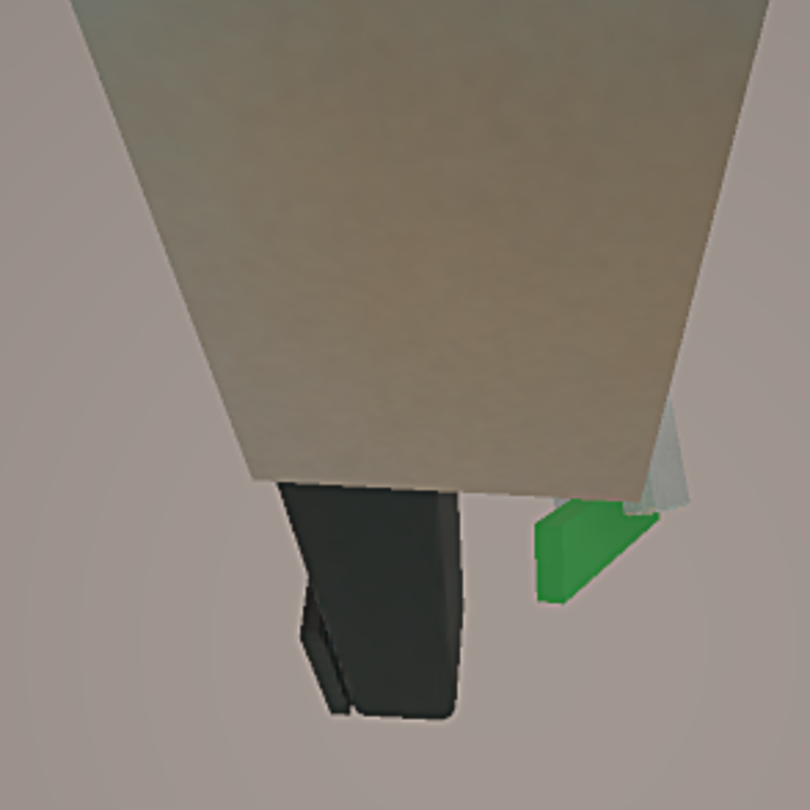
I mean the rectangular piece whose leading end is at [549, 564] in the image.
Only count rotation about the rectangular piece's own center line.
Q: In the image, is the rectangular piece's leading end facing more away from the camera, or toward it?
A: toward
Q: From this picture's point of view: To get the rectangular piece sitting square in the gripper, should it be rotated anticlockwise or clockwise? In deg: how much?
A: anticlockwise, 17°
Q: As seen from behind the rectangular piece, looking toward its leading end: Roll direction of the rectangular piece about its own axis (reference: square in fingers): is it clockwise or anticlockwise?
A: anticlockwise
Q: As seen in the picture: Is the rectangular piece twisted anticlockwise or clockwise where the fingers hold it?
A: clockwise
